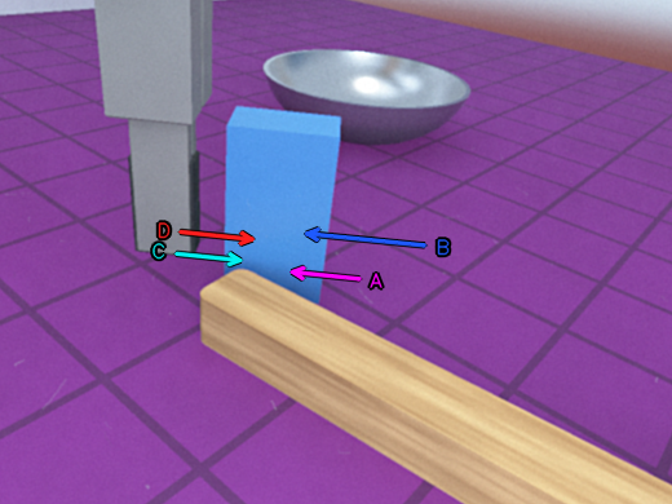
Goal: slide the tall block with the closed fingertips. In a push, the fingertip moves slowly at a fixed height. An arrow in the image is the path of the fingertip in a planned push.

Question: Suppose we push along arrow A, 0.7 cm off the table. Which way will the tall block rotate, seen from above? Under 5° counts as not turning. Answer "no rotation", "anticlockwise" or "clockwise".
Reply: no rotation
